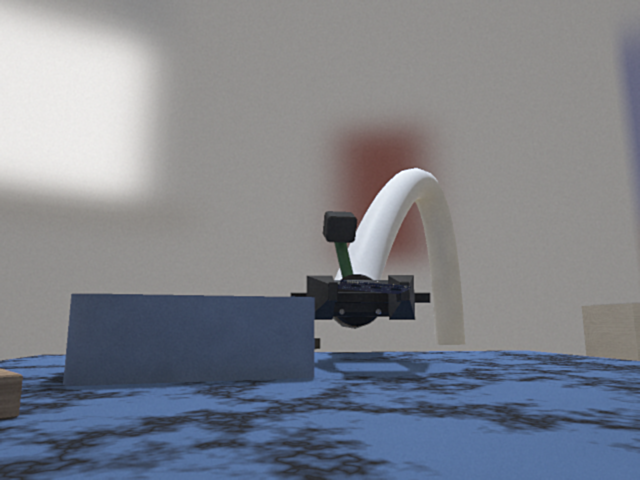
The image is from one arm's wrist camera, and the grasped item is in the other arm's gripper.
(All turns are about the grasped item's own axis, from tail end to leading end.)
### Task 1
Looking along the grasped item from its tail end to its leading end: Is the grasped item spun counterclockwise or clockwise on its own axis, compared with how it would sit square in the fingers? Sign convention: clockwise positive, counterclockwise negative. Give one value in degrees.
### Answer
-5
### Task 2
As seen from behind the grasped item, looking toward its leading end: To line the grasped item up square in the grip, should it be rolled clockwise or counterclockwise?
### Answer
clockwise
